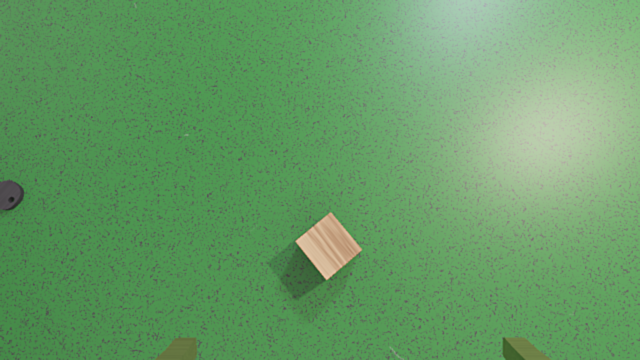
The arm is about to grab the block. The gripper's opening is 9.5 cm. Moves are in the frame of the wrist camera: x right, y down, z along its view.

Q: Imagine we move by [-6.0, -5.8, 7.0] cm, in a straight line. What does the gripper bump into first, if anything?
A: Nothing

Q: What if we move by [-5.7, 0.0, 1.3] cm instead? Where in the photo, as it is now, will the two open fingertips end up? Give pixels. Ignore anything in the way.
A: [41, 331] and [317, 330]
